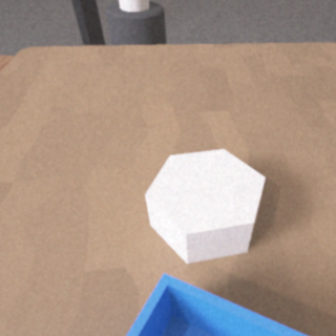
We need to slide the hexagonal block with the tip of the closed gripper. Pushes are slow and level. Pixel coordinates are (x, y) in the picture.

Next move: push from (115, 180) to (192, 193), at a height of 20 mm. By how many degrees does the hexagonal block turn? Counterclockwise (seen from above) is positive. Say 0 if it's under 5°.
0
